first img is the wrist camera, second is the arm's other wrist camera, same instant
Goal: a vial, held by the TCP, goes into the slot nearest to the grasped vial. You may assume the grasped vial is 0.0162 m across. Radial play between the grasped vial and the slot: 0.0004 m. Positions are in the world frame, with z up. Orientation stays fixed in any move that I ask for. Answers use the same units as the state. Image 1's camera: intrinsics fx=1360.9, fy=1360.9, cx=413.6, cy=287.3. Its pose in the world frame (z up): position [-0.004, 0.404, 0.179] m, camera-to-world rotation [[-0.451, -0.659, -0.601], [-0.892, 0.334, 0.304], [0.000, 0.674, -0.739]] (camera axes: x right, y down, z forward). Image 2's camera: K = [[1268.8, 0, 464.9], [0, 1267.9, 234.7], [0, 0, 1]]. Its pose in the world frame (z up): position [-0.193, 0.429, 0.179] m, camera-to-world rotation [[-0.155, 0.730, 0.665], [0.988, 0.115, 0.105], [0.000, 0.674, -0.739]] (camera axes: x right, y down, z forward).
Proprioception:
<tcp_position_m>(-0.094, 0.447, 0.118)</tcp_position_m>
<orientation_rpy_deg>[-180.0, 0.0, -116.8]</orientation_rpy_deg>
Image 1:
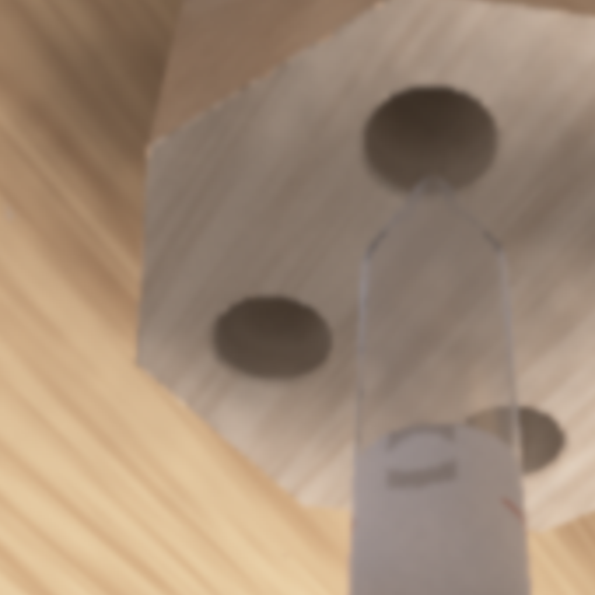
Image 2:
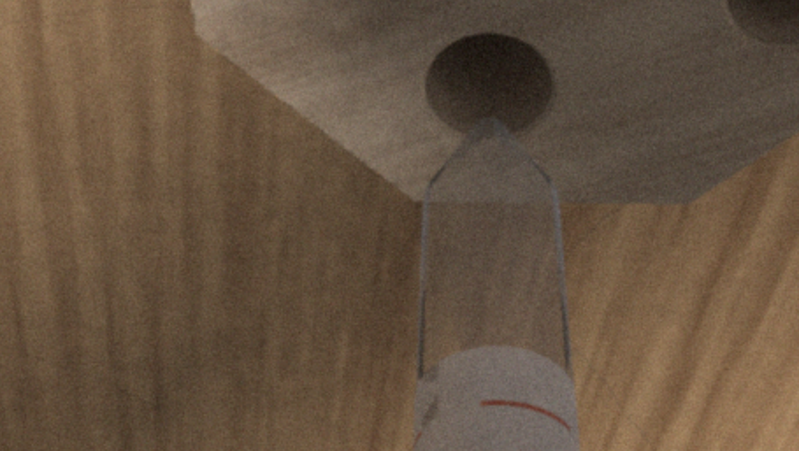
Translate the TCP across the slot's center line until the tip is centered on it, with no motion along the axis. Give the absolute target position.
(-0.094, 0.447, 0.118)
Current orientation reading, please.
[-180.0, 0.0, -116.8]
